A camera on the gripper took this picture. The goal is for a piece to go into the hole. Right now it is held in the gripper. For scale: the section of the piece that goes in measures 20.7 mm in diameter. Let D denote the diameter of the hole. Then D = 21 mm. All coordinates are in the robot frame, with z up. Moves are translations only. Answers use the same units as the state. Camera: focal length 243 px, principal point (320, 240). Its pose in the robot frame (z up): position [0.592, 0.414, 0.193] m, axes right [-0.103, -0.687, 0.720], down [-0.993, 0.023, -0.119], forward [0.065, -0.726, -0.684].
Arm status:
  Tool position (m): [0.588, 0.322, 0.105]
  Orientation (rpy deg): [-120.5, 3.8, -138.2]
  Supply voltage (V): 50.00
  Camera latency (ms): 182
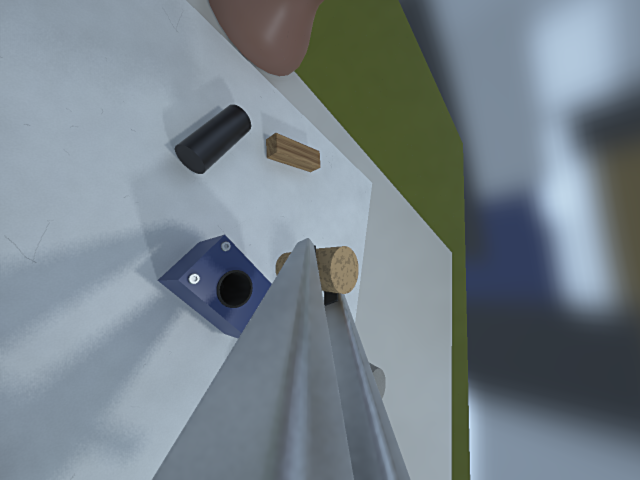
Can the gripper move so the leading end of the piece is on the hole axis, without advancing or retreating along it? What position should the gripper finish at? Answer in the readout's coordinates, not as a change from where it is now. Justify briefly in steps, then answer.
Now at [0.588, 0.322, 0.105]
Move by [-0.010, 0.014, 0.000]
x: 0.588 - 0.010 = 0.578
y: 0.322 + 0.014 = 0.336
z: 0.105 + 0.000 = 0.105
=> [0.578, 0.336, 0.105]
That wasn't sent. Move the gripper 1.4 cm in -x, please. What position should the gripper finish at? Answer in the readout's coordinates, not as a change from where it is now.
[0.574, 0.322, 0.105]
